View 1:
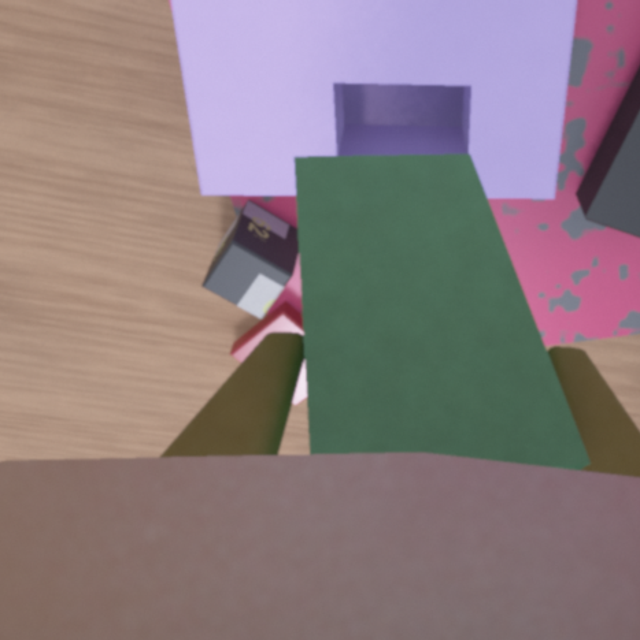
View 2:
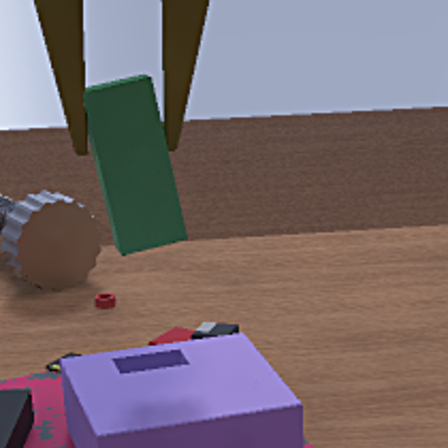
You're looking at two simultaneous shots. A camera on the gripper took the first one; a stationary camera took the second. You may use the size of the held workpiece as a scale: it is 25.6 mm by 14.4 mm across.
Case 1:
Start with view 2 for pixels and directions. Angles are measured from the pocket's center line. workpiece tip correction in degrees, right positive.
-9
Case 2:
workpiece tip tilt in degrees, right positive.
9
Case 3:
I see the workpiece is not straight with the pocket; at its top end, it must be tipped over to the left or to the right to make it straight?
It must be tipped to the right.
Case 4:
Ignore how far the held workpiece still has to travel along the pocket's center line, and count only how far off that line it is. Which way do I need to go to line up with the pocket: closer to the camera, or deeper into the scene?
Deeper into the scene.
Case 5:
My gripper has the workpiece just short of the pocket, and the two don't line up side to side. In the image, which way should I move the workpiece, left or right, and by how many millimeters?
Left, 3.9 mm
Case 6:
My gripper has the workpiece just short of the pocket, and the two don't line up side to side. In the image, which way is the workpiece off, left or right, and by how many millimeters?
Right, 3.9 mm
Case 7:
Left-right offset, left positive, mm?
-3.9 mm
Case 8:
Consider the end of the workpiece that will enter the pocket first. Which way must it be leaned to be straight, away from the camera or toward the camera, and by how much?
Away from the camera, 5°
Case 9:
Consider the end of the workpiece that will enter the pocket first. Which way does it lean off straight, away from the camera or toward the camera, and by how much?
Toward the camera, 5°
